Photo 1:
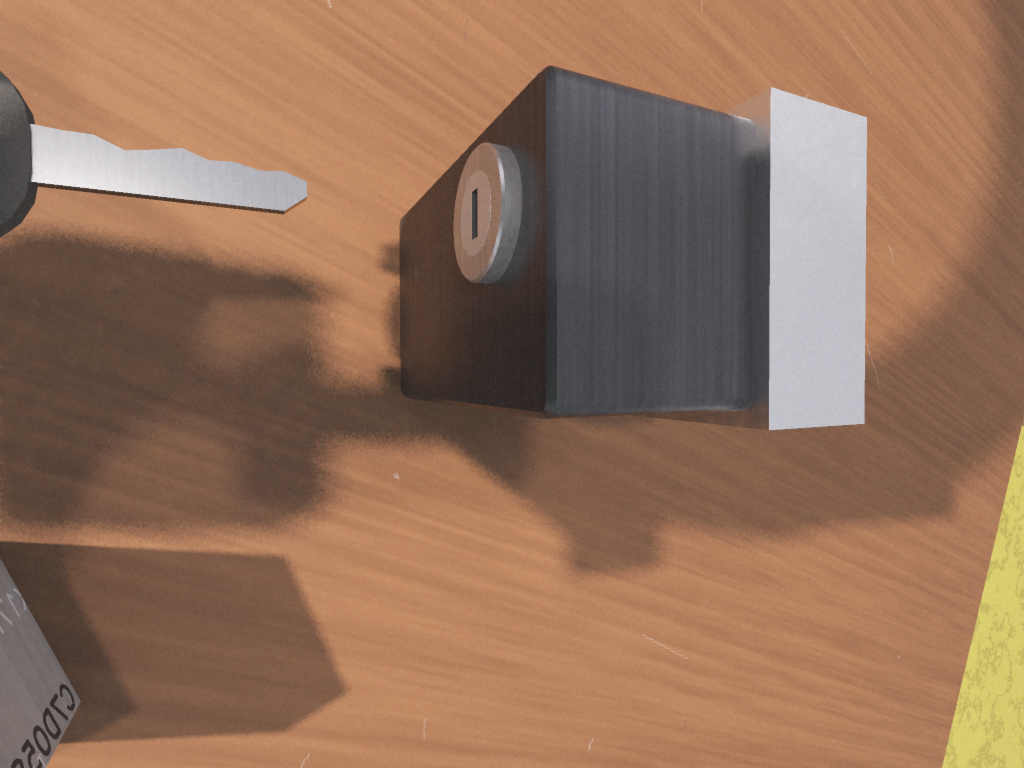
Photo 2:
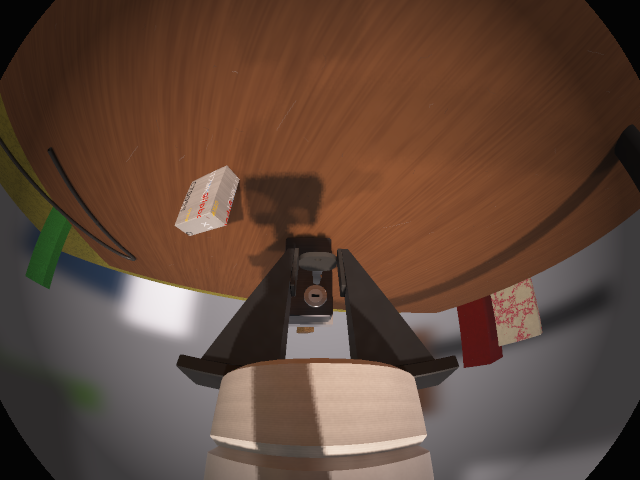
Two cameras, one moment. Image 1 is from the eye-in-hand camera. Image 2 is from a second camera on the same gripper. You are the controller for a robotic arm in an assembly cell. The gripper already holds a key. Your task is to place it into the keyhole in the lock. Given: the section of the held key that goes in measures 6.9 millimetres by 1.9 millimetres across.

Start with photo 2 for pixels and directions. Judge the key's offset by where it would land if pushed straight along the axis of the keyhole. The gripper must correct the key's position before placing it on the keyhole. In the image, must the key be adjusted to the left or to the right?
To the left

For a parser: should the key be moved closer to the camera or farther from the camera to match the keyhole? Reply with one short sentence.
It should be moved closer to the camera.

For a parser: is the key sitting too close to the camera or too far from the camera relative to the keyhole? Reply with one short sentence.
It is too far from the camera.

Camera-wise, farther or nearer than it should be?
Farther
